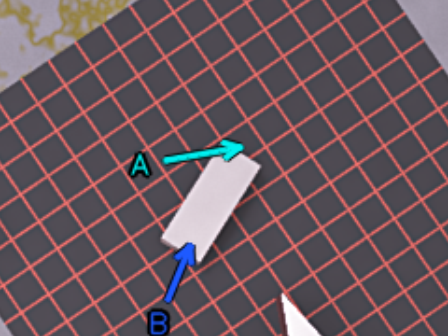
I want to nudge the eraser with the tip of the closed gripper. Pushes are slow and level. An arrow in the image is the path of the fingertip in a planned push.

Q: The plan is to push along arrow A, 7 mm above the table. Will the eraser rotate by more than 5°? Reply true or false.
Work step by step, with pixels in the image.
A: The push goes from (165, 160) to (239, 147).
In the image, it goes mostly right.
The center of mass is at (210, 204).
The push's line passes above the center of mass.
Pushing right, above the center of mass, turns it clockwise.
Answer: true
